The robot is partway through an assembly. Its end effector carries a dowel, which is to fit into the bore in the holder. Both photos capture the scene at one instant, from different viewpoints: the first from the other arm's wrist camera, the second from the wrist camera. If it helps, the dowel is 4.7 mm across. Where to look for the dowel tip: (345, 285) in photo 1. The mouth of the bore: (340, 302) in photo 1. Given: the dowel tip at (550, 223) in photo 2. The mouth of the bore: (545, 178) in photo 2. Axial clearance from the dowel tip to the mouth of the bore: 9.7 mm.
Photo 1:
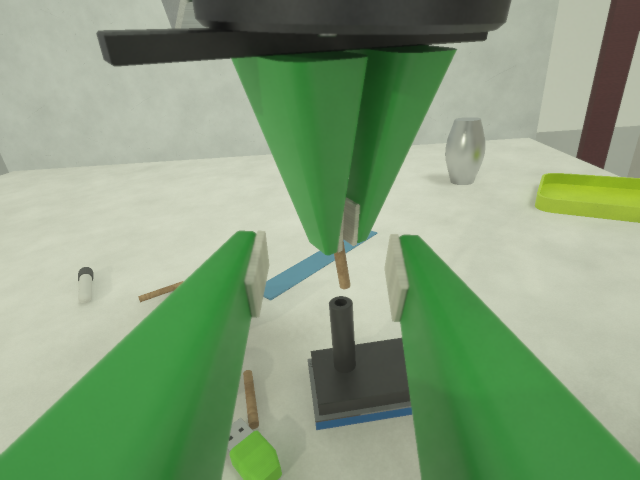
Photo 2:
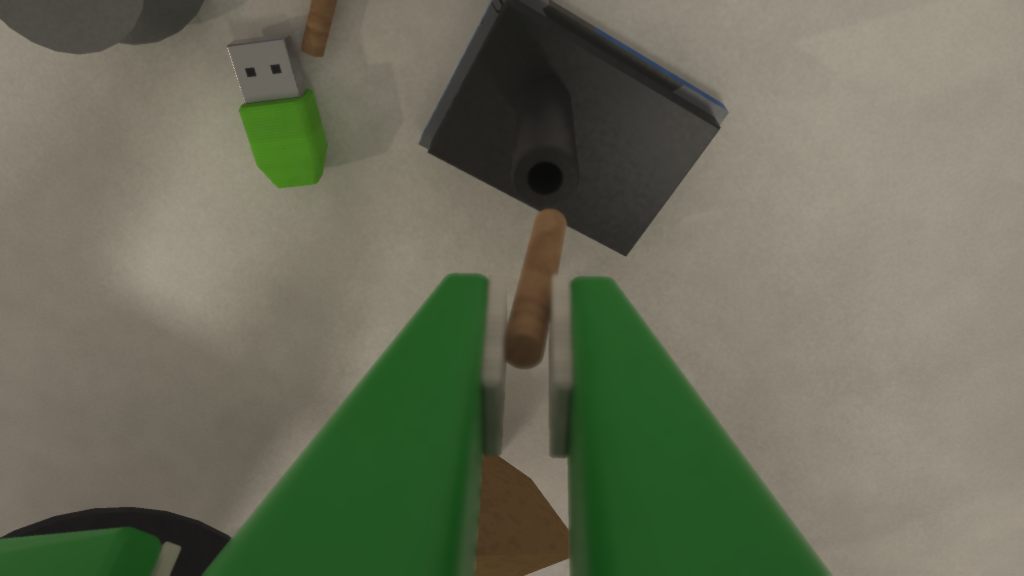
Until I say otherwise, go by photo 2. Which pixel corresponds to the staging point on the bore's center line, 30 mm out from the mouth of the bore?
(546, 276)

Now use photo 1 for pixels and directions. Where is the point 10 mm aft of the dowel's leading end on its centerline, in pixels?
(341, 266)

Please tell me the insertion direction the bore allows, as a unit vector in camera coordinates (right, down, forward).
[0.08, 0.90, 0.43]

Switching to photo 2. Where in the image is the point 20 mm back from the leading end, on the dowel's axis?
(535, 294)

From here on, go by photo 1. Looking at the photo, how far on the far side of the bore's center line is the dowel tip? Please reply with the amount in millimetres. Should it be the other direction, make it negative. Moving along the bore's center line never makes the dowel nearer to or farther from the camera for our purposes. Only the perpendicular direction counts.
-1.8

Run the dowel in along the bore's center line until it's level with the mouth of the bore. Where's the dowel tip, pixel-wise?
(346, 304)

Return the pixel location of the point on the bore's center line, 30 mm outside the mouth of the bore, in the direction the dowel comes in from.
(336, 241)

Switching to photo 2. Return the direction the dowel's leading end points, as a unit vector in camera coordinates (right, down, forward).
[0.14, -0.51, 0.85]

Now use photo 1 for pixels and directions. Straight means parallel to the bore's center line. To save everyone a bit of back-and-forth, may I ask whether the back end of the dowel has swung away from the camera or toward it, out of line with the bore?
Toward

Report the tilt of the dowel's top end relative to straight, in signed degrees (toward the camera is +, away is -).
+3°

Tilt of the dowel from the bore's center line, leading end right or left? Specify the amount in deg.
5° right

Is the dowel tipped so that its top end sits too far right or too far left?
left

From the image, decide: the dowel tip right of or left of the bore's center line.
Right

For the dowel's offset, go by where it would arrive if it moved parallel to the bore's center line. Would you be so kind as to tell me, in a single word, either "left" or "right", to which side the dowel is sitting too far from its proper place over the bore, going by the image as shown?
right

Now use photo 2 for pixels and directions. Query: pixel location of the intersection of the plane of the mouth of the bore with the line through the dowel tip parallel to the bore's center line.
(549, 195)
